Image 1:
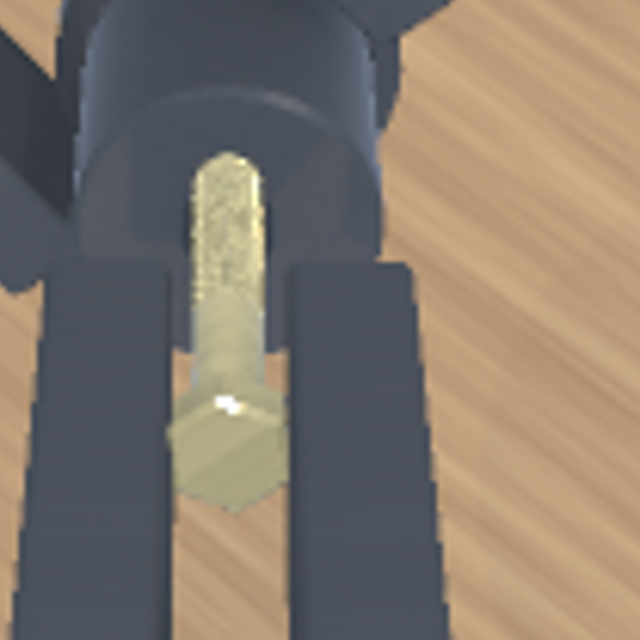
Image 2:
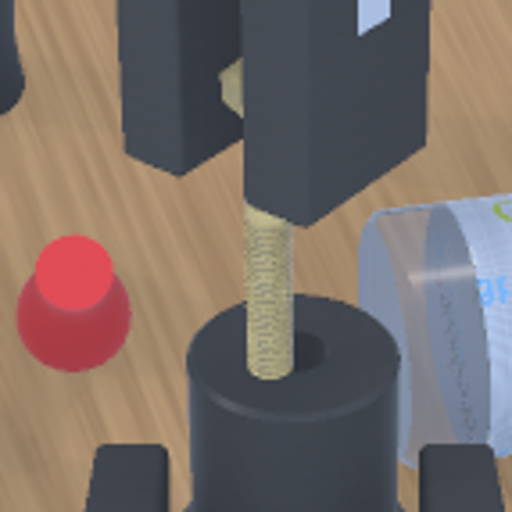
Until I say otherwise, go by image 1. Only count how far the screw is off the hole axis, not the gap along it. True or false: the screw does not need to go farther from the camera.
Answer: False
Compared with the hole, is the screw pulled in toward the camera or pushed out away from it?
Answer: Pulled in
